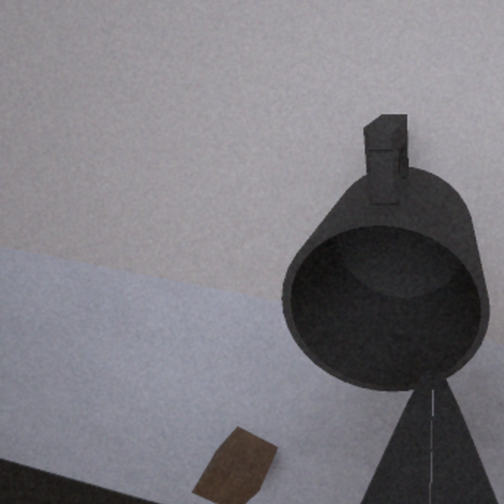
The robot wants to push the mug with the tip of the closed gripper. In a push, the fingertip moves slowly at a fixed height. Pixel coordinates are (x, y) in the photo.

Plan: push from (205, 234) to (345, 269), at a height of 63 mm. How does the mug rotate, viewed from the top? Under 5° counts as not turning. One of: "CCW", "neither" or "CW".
neither
